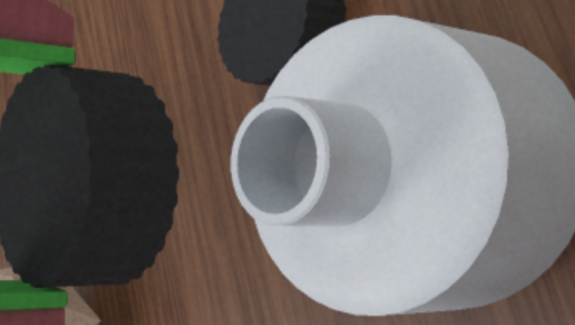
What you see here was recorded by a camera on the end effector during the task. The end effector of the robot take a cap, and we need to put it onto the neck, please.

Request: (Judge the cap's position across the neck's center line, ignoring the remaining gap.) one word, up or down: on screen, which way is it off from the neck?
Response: down
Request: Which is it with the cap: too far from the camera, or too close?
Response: Too close to the camera, 7.5 mm.
